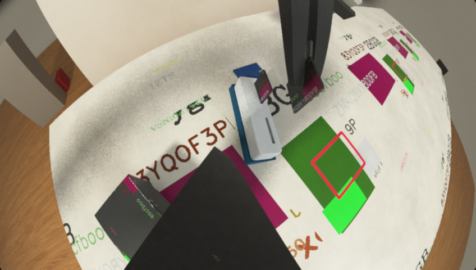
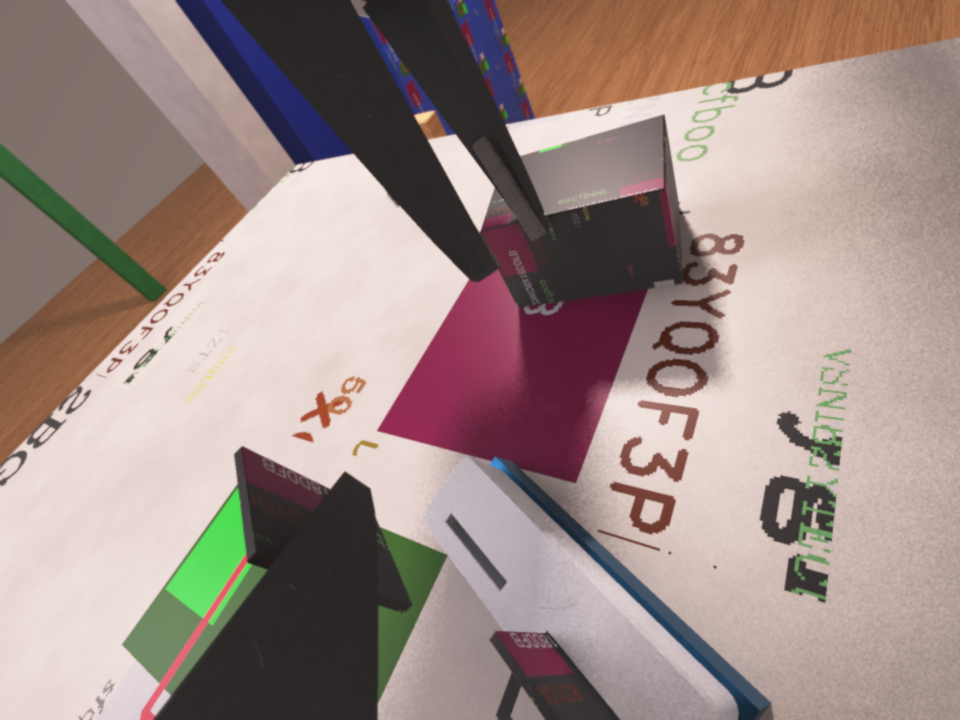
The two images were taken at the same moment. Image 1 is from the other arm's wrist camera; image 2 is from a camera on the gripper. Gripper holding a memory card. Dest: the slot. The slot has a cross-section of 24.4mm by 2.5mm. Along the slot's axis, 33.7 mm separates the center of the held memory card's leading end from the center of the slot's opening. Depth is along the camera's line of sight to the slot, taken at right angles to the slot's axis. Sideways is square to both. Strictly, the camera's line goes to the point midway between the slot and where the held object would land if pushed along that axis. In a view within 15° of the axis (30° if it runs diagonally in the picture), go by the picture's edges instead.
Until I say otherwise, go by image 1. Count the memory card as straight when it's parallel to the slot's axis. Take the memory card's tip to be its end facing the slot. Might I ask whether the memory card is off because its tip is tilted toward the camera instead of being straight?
No

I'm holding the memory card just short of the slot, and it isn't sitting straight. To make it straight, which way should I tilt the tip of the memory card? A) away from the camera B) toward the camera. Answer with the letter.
B

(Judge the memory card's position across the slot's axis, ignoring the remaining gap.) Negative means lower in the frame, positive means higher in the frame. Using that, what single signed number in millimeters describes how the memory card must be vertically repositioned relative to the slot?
-6 mm

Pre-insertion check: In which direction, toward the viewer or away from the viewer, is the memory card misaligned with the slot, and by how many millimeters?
Away from the viewer, 5 mm

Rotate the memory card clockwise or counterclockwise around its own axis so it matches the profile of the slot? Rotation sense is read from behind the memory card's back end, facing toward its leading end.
counterclockwise
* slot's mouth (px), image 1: (269, 129)
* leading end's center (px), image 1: (290, 98)
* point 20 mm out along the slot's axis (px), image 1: (282, 117)
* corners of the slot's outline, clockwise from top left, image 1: (264, 117), (267, 117), (275, 143), (272, 143)
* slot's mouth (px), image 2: (474, 549)
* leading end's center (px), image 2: (387, 556)
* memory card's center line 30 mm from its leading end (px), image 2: (254, 501)
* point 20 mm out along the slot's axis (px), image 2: (419, 536)
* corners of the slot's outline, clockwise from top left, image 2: (451, 513), (506, 581), (500, 590), (445, 521)
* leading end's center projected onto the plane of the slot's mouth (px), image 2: (489, 575)
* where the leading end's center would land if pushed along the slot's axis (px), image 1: (268, 121)
